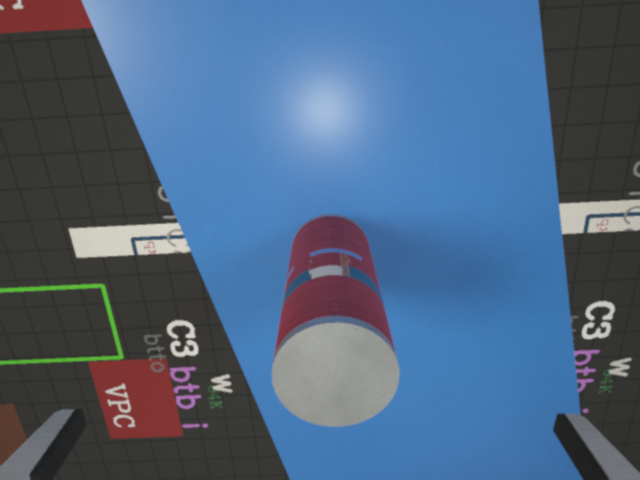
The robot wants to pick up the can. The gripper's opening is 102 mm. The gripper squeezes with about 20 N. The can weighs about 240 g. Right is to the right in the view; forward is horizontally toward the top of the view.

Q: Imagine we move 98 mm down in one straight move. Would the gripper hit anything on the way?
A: No
